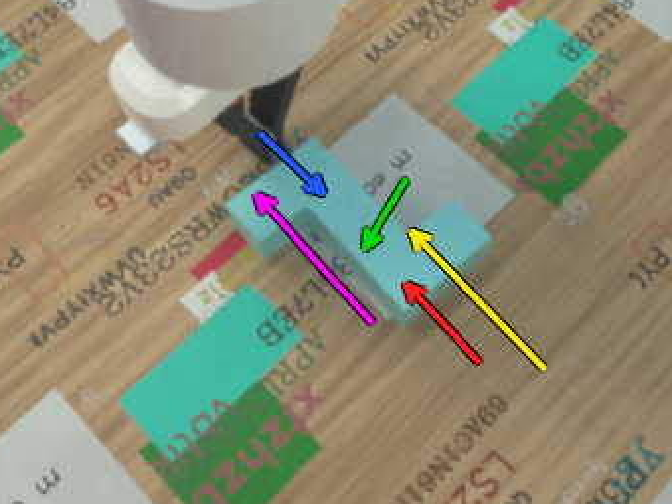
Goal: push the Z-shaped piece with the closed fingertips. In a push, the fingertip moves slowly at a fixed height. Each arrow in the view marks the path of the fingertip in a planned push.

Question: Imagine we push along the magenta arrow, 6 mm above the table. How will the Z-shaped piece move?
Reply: It slides, and turns clockwise by about 20° (seen from above).
